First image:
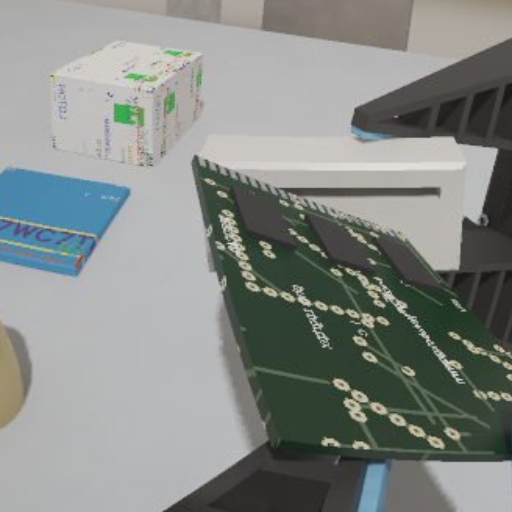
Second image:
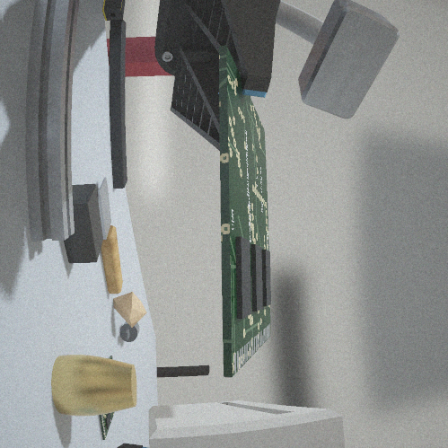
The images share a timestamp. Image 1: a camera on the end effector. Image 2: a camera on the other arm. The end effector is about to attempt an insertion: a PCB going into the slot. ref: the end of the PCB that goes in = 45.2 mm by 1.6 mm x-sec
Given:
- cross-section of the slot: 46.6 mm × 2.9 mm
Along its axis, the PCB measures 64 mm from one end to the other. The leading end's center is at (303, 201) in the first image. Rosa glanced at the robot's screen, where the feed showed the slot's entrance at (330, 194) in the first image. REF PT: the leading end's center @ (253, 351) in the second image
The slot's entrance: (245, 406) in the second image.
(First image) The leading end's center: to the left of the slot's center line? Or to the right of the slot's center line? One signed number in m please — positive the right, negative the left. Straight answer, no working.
-0.005
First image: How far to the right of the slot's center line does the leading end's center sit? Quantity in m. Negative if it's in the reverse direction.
-0.005
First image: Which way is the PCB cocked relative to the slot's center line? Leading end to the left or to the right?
left
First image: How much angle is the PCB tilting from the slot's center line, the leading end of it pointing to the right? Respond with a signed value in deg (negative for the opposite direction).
-16.9
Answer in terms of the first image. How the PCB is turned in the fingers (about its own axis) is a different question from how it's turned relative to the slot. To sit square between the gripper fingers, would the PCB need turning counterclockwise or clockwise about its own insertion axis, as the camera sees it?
Counterclockwise
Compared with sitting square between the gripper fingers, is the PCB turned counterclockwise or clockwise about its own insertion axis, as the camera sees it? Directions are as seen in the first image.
Clockwise
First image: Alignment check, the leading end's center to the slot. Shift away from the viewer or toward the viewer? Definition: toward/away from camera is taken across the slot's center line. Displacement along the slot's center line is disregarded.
away
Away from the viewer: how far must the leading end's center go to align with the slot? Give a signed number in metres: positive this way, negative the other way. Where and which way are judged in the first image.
+0.004
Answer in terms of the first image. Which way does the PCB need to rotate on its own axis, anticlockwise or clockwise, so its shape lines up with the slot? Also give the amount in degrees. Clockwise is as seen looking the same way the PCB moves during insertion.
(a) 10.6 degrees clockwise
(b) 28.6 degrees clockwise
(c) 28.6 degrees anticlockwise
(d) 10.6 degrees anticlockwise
c
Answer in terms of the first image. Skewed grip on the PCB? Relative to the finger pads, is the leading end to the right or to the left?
left
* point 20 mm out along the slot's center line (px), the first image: (330, 243)
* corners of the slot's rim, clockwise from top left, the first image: (219, 186), (440, 187), (440, 199), (220, 199)
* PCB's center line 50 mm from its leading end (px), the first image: (416, 378)
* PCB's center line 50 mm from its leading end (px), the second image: (248, 144)
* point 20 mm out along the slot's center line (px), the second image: (237, 316)
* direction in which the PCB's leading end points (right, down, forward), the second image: [0.02, 1.00, -0.05]
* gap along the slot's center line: 0.012 m
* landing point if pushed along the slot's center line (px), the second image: (257, 403)
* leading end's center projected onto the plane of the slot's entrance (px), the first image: (305, 175)
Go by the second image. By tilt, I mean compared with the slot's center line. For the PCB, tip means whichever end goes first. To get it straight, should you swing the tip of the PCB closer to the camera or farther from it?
closer
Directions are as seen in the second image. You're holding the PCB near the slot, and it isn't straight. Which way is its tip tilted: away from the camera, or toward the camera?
away
